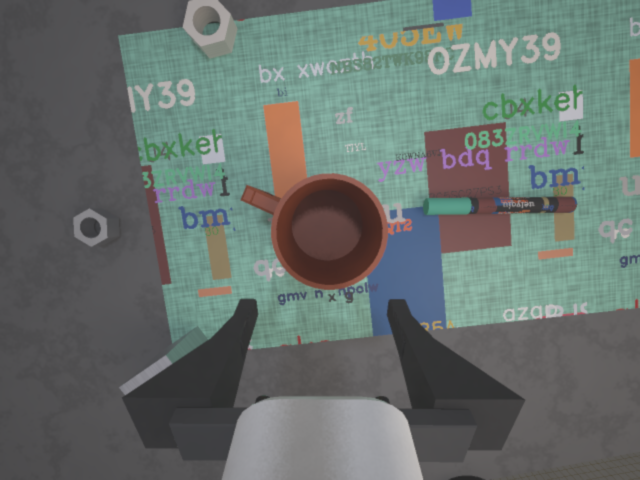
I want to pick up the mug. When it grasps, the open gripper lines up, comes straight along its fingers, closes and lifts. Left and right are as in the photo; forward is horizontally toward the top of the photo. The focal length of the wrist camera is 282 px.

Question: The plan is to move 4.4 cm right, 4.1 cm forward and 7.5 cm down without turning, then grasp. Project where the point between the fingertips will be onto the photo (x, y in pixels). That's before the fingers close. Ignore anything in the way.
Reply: [378, 224]

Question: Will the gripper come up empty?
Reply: No.

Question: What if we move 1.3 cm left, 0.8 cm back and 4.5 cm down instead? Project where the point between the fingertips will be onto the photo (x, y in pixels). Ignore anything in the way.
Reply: [303, 297]

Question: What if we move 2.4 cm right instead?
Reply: [368, 307]

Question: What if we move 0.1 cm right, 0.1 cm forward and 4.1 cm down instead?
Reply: [323, 285]

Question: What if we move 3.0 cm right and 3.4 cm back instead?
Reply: [377, 368]
